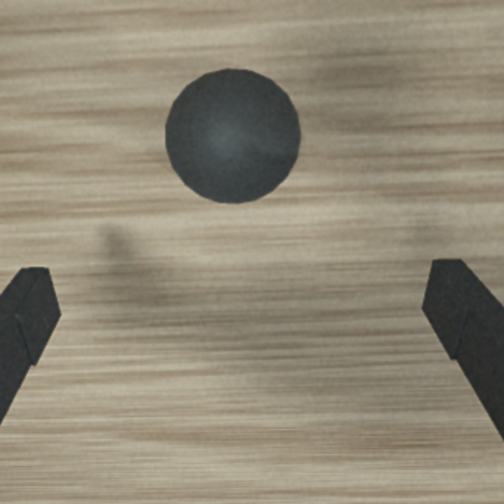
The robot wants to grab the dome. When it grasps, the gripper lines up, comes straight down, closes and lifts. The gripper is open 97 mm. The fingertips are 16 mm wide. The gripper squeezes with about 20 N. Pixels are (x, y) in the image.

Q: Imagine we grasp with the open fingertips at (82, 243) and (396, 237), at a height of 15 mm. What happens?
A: The fingers miss it, and close on air.
